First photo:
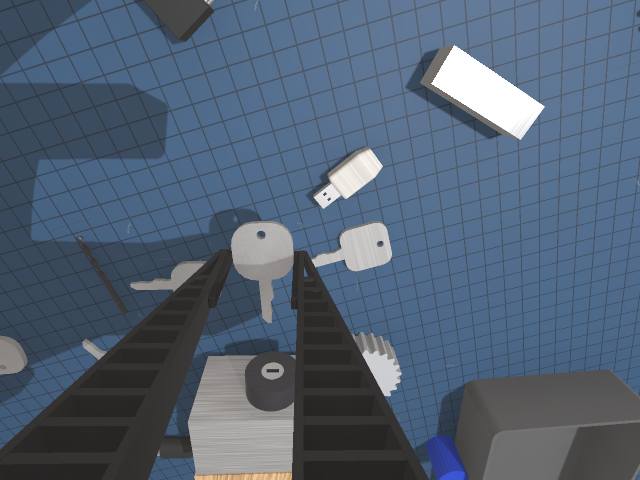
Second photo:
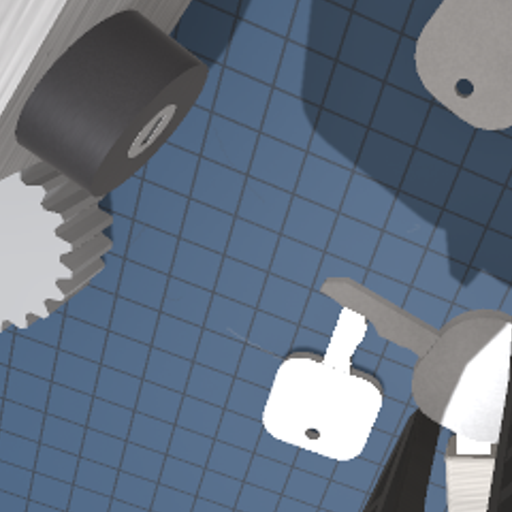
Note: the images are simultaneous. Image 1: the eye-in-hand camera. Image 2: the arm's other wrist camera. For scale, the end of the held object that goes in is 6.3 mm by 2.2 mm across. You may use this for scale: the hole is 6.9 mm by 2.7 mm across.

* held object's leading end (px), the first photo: (269, 321)
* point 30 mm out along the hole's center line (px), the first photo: (271, 327)
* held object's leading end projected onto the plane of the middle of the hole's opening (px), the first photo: (271, 382)
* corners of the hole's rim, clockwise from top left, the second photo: (158, 118), (165, 114), (146, 142), (138, 146)
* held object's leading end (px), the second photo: (323, 284)

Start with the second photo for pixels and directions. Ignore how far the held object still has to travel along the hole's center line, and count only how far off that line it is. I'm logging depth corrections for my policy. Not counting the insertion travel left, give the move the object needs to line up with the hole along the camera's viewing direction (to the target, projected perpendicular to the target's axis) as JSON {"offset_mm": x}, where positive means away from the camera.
{"offset_mm": 7}

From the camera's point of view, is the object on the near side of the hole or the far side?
The near side.
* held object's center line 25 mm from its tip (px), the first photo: (265, 275)
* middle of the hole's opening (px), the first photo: (272, 370)

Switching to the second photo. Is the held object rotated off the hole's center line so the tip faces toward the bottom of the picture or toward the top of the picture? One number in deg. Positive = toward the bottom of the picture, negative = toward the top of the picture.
7

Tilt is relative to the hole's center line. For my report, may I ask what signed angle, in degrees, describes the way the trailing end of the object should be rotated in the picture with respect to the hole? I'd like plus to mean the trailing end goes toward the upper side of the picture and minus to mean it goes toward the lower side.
-7°
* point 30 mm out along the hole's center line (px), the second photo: (292, 235)

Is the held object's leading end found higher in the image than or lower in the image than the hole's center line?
lower

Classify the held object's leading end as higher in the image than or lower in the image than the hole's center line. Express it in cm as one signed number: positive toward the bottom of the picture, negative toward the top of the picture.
0.4
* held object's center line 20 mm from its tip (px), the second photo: (416, 337)
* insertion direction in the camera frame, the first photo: [-0.04, 0.91, 0.42]

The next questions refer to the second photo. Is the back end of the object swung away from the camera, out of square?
Yes

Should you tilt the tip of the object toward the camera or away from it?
away
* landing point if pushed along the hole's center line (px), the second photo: (130, 141)
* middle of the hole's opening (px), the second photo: (152, 130)

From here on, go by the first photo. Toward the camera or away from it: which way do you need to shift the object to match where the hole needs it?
Away

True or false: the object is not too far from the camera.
True

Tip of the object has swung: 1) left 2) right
2

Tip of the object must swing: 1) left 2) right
1
